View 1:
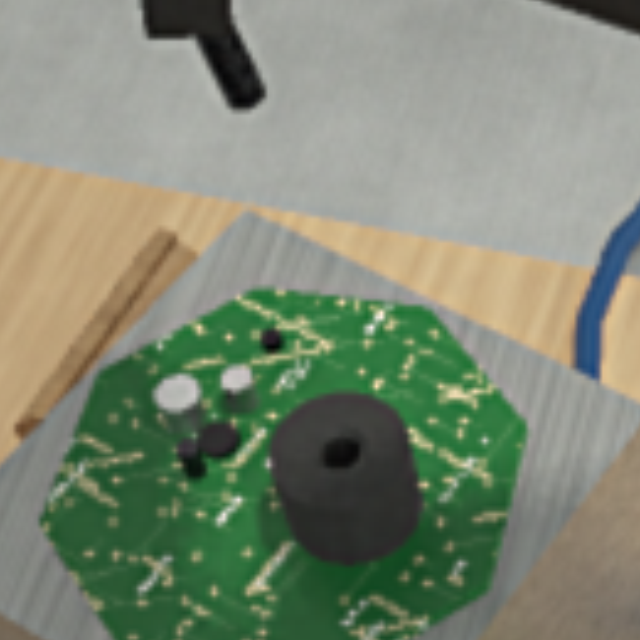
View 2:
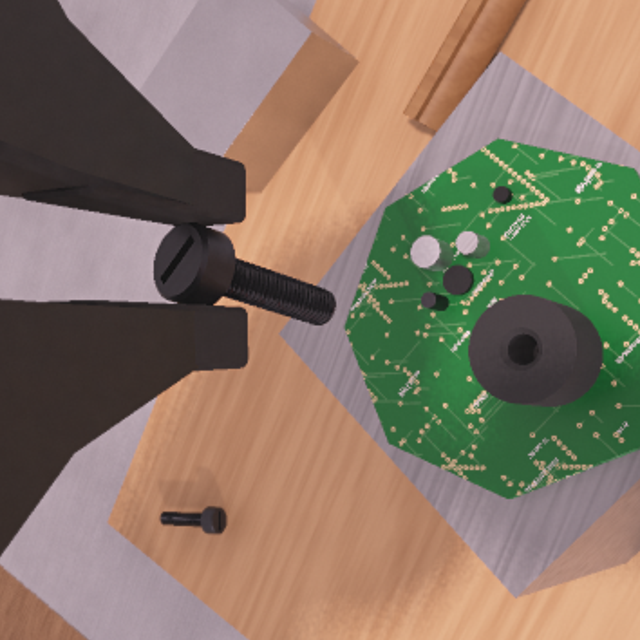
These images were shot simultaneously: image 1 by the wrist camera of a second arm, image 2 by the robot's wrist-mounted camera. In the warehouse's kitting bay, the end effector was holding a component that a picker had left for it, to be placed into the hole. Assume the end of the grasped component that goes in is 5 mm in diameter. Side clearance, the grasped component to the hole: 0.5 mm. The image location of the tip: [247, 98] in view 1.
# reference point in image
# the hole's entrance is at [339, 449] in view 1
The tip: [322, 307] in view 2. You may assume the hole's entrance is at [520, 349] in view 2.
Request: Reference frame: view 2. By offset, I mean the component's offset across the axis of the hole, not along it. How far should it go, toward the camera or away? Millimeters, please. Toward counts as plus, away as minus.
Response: -0.6 mm
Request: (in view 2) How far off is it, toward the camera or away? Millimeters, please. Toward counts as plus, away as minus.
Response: +0.6 mm
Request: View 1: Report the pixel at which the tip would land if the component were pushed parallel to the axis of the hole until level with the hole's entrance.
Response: [343, 449]
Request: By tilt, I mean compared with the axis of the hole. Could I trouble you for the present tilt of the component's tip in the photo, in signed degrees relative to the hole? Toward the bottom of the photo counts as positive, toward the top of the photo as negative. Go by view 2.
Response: +4°
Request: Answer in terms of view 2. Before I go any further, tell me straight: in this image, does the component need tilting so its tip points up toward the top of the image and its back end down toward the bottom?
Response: Yes
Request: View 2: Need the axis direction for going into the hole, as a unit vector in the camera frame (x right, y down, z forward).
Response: [0.63, 0.09, 0.77]
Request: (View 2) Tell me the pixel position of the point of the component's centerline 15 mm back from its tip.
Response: [241, 281]
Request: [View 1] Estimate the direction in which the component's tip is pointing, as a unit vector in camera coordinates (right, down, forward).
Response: [0.20, 0.60, 0.77]
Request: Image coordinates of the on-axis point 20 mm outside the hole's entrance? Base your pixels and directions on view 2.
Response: [477, 340]
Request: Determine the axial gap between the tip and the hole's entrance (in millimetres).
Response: 71.6 mm
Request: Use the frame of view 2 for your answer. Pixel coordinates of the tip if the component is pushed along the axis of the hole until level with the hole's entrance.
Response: [524, 349]
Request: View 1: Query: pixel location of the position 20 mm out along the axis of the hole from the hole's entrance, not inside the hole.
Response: [316, 366]
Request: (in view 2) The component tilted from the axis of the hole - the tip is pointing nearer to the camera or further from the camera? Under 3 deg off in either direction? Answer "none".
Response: Nearer
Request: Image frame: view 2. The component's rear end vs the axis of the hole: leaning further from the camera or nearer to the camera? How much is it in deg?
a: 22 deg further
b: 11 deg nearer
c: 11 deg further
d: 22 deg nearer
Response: c
